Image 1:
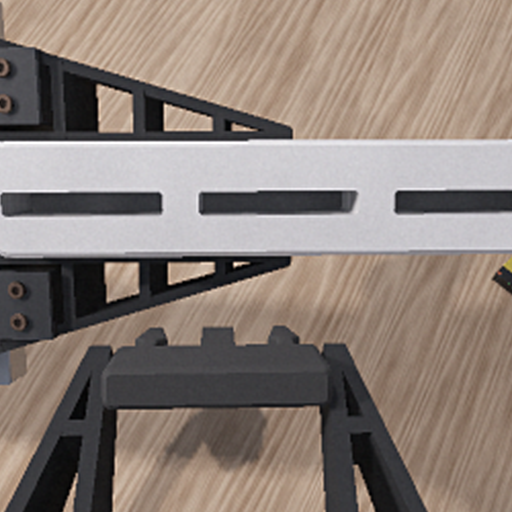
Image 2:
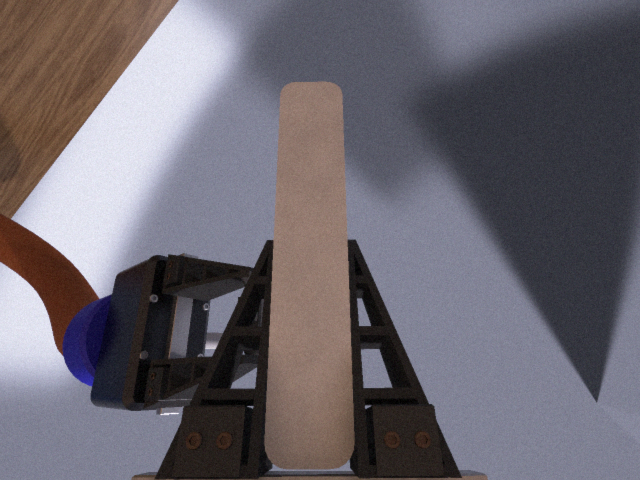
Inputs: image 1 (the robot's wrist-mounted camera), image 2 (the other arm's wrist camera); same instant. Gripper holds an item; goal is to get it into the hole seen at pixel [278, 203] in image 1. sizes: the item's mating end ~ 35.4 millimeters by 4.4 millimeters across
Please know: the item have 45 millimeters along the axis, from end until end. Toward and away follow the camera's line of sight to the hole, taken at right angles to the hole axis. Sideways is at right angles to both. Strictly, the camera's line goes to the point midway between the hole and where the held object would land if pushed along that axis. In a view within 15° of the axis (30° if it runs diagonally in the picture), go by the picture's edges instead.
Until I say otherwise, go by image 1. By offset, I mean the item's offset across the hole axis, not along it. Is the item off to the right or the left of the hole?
It's off to the left.
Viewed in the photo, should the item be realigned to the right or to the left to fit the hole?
Right
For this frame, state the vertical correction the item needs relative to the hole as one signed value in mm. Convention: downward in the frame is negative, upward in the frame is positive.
+30.0 mm
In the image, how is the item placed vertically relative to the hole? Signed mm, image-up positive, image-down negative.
-30.0 mm
